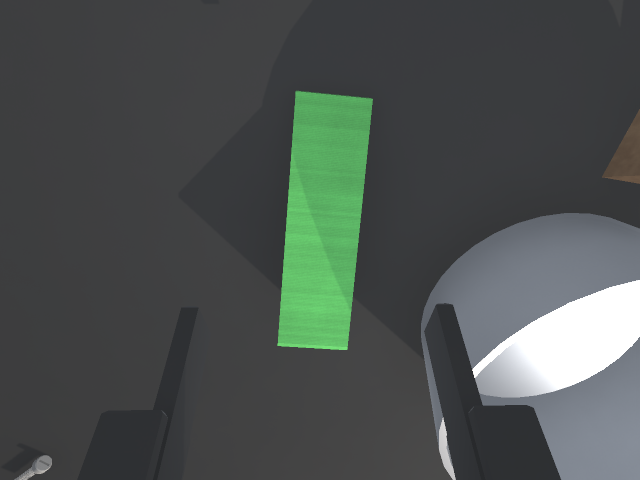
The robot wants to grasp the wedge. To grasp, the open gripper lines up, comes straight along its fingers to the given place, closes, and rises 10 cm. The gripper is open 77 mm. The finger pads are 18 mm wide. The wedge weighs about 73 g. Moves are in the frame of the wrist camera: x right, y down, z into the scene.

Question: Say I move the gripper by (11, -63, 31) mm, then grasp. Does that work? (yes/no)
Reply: no

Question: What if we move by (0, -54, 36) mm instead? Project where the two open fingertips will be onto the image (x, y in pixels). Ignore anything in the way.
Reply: (231, 178) and (404, 176)

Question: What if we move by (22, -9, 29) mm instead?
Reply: (279, 280) and (460, 278)

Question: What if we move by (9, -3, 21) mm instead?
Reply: (243, 298) and (434, 296)
